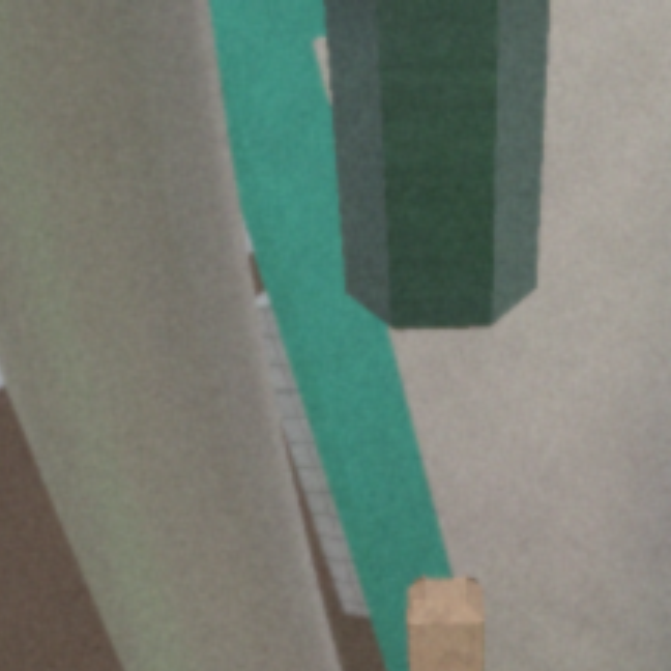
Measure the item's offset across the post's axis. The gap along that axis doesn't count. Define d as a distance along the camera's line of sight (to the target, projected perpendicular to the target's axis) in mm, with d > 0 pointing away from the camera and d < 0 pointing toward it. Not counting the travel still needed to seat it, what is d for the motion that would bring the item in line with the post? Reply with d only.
2.1

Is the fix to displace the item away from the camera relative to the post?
Yes

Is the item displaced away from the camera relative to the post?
No

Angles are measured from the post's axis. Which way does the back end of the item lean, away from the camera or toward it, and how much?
Toward the camera, 9 degrees.

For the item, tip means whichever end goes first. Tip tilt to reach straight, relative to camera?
9° toward the camera.

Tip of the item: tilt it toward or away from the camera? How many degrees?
Toward, 9°
